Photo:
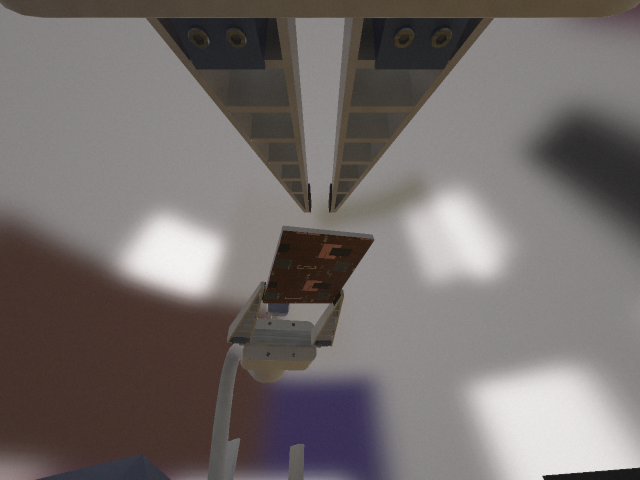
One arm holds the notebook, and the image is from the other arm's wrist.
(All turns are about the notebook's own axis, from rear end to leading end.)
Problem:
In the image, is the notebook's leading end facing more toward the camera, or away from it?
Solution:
toward
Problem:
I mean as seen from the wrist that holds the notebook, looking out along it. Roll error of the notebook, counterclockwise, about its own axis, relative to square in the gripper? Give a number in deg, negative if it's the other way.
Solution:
-4.9
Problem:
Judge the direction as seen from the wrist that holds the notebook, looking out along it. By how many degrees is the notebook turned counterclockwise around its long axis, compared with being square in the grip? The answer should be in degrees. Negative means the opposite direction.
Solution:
-4.9
